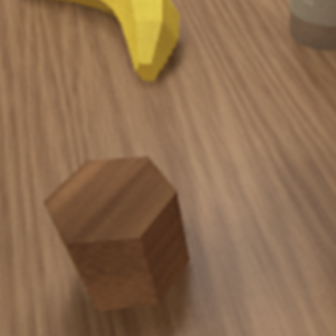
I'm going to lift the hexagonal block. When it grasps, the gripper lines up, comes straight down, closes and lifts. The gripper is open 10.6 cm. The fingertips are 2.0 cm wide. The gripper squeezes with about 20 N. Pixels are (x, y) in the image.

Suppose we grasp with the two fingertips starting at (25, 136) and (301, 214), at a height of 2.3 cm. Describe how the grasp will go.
It slips out as the fingers close.
